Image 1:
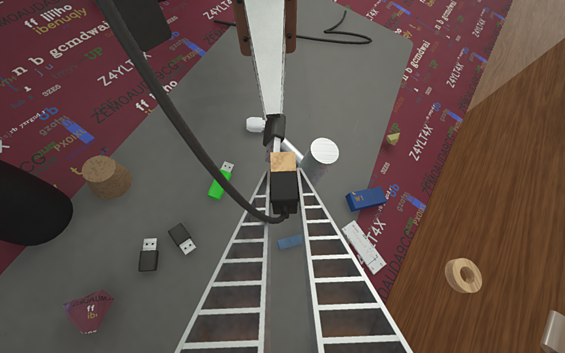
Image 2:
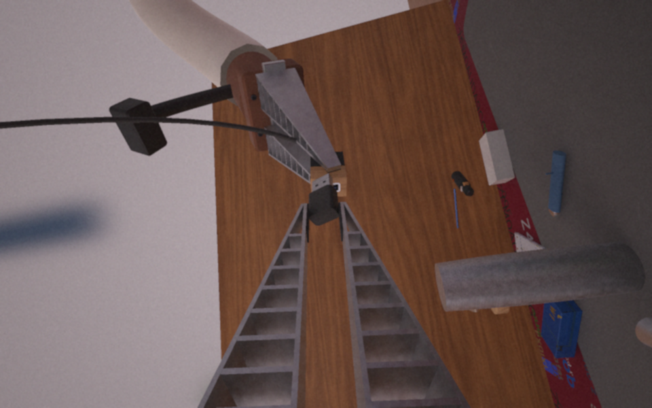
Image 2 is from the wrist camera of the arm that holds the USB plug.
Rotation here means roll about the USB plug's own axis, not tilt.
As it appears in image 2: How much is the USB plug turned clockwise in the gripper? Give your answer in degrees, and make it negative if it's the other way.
-30

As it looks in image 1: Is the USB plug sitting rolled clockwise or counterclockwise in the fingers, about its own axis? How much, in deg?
30° clockwise
